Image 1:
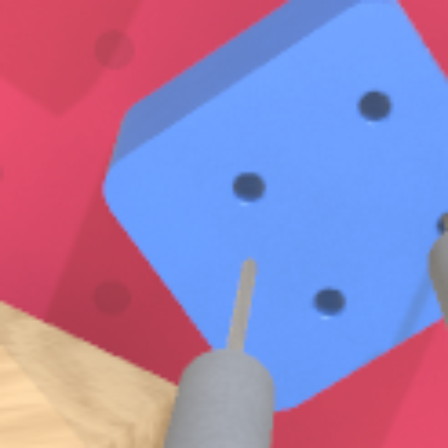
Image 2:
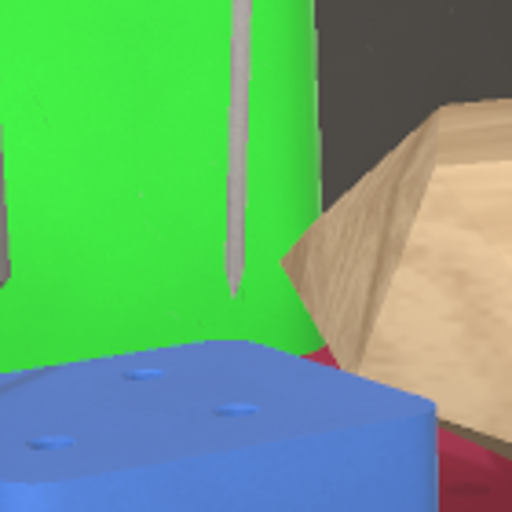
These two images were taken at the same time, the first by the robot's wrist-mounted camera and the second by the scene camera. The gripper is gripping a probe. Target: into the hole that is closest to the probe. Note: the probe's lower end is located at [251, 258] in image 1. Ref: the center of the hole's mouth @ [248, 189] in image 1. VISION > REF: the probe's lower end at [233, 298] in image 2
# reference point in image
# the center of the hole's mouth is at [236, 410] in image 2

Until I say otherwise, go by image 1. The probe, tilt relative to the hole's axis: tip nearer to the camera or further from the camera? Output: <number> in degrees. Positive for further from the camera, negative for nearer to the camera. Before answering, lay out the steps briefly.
Tip at [251, 258]
50 mm back along its center line: [219, 434]
If it were straight, that would be at [254, 435]
The difference has a component of 0.7 px nearer to the camera
At about 8.65 px/mm, that's 0.7 / 8.65 = 0.1 mm
Its rear end leans asin(0.1 / 50) = 0° that way
=> 0
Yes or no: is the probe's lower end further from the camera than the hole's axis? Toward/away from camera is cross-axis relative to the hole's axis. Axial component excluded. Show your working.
Image 1: tip at [251, 258], hole at [248, 189]
Image 2: tip at [233, 298], hole at [236, 410]
Let g be the gap along the axis, d the offset away from image 1's camera, and s the offset to the right in image 1
s ≈ 0.2 mm
In image 1 it looks 9.4 mm out along the axis: 0.32 g + 0.95 d = 9.4
In image 2 it looks 11.8 mm out along the axis: 0.97 g + 0.24 d + 0.02 s = 11.8
Solving: g = 10.6 mm, d = 6.3 mm
=> Yes
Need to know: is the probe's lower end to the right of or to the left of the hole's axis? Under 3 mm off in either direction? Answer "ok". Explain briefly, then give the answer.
Tip at [251, 258], hole at [248, 189]
Gap along the axis ≈ 10.6 mm
Pushed straight in, it lands at [250, 231]
Its miss has a component of 1.3 px to the right
Scale that way ≈ 7.0 px/mm
Offset = 1.3 / 7.0 = 0.2 mm
=> ok
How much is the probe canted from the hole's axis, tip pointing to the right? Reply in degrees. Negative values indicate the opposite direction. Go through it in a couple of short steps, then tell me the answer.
Tip at [251, 258]
50 mm back along its center line: [219, 434]
If it were straight, that would be at [254, 435]
The difference has a component of 34.9 px to the left
At about 9.66 px/mm, that's 34.9 / 9.66 = 3.6 mm
Its rear end leans asin(3.6 / 50) = 4° that way, so its tip points to the right
=> 4
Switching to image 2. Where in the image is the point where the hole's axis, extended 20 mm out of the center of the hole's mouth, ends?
[227, 219]
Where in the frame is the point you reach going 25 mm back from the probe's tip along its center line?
[240, 60]
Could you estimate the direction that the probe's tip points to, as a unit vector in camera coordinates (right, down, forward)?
[-0.01, 0.97, 0.23]
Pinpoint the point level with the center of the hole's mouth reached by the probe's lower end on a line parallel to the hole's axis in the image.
[238, 395]
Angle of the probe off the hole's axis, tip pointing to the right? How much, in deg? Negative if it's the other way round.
-4
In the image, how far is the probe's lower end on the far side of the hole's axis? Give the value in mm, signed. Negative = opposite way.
6.4
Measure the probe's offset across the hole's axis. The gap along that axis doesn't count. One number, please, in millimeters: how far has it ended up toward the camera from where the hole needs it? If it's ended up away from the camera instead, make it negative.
-6.4 mm
